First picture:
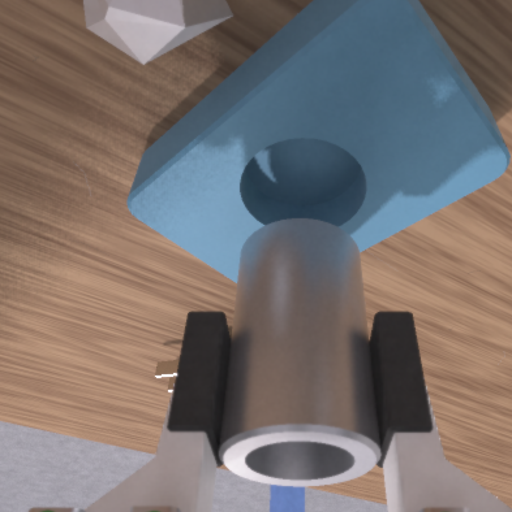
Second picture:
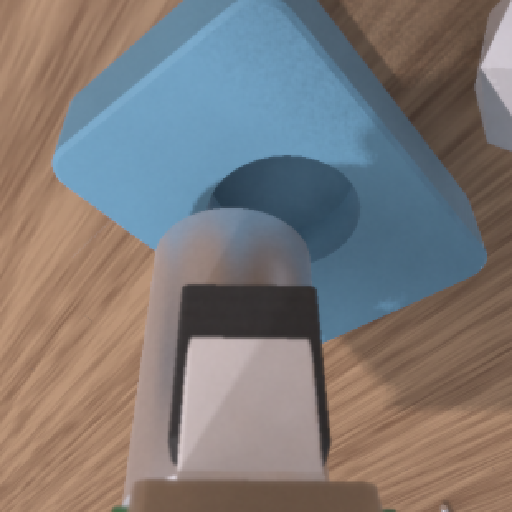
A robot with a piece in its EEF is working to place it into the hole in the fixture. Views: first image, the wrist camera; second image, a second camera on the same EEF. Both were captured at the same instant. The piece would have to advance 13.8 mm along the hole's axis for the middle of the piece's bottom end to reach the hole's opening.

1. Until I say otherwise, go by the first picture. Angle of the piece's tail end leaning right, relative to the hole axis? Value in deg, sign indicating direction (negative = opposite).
0
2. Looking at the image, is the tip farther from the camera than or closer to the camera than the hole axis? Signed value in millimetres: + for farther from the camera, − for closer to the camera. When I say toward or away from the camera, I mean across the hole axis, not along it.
10
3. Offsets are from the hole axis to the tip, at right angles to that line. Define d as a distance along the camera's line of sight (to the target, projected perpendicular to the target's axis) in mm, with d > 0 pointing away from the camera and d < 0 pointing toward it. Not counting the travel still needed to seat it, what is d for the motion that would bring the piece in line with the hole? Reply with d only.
-10
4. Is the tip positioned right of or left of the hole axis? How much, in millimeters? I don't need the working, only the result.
1 mm left
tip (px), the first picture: (300, 261)
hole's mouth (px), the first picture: (303, 191)
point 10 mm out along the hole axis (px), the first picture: (303, 220)
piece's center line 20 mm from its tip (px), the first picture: (300, 332)
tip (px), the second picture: (232, 264)
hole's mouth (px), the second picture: (283, 216)
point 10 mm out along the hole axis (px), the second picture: (285, 252)
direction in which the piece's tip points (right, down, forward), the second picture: [0.01, -0.75, 0.66]
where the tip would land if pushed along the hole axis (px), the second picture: (233, 213)
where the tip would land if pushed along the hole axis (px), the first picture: (300, 220)
